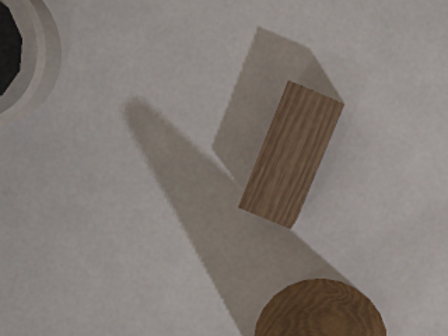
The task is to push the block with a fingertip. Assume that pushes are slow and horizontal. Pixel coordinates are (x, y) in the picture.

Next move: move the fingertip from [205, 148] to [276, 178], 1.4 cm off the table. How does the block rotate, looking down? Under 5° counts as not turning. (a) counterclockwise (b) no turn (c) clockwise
a
